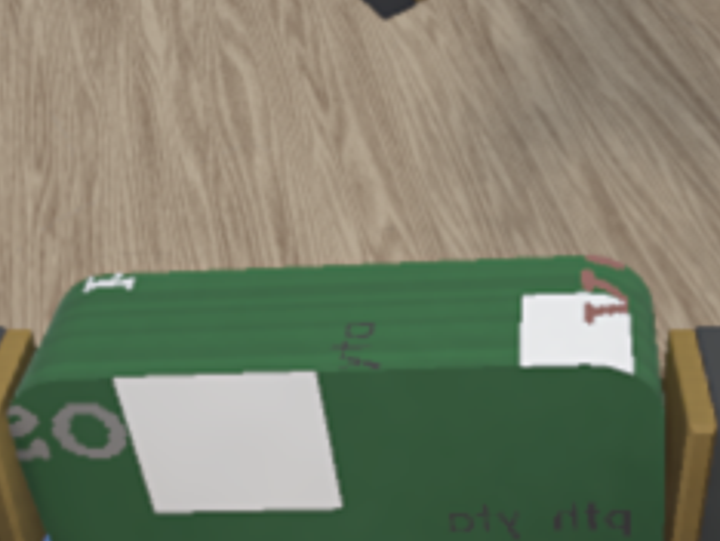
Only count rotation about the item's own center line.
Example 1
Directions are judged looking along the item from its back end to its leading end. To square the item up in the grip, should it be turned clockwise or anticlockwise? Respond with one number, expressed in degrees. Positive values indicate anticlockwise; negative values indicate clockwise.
-5

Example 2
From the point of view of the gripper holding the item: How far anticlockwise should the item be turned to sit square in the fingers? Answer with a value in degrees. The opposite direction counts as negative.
-5
